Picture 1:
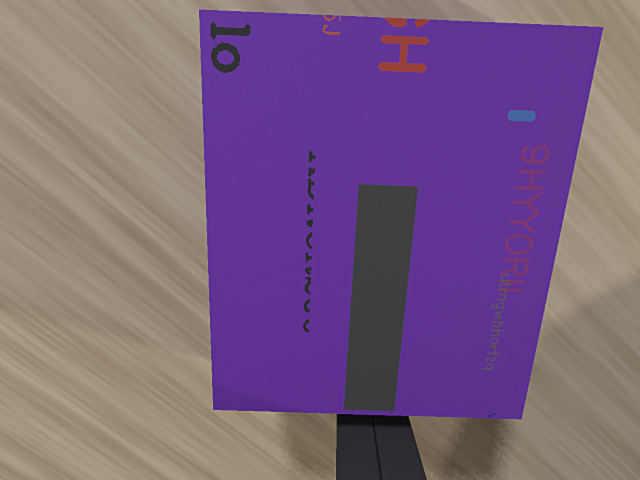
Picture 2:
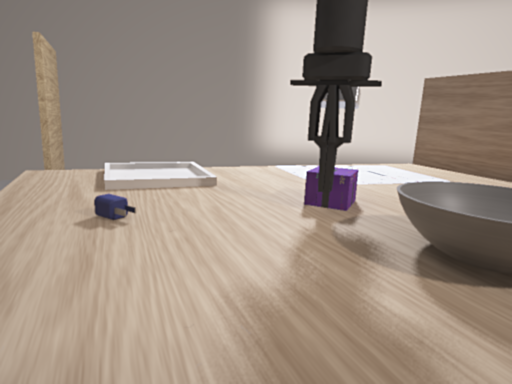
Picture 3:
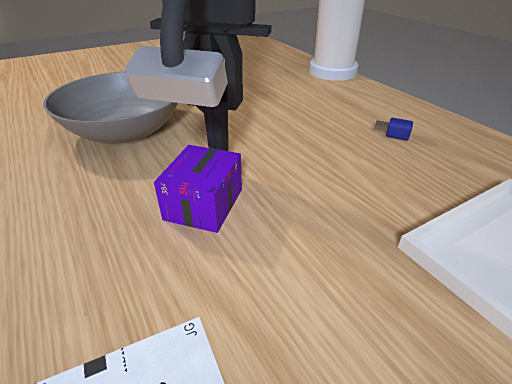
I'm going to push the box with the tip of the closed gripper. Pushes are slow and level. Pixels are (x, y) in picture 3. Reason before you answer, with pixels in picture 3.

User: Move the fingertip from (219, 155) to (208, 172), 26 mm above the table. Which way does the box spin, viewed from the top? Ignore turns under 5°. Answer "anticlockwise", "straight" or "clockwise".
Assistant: Center of mass: (202, 186)
The line of the push goes through the center of mass.
That leaves almost no lever to turn it.
Answer: straight
